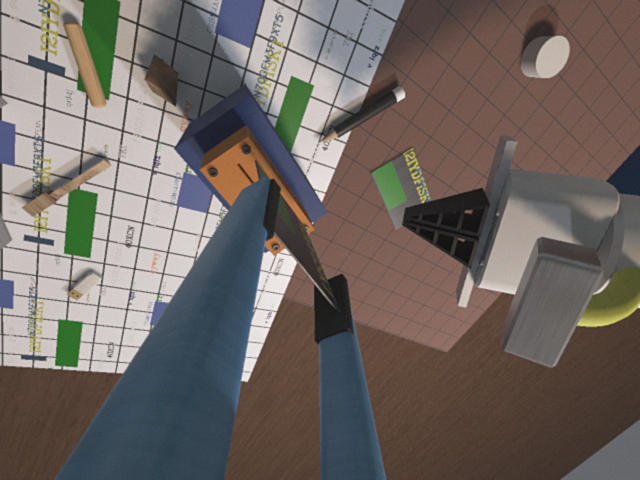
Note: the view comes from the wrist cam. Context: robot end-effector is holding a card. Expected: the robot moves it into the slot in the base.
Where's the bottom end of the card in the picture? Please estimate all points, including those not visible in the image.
[281, 195]

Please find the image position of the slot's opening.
[263, 197]

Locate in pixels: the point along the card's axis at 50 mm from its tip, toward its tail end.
[294, 233]

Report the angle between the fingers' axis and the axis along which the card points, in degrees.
14°

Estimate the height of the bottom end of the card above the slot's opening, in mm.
16 mm

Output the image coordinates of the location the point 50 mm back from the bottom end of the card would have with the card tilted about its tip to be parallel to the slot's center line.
[294, 233]

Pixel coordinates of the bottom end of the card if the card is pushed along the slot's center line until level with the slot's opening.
[278, 186]

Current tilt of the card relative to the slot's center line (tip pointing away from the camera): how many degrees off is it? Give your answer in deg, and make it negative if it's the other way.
0

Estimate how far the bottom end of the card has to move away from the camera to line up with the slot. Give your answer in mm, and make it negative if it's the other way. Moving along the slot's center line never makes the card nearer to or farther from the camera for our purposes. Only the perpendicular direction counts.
5
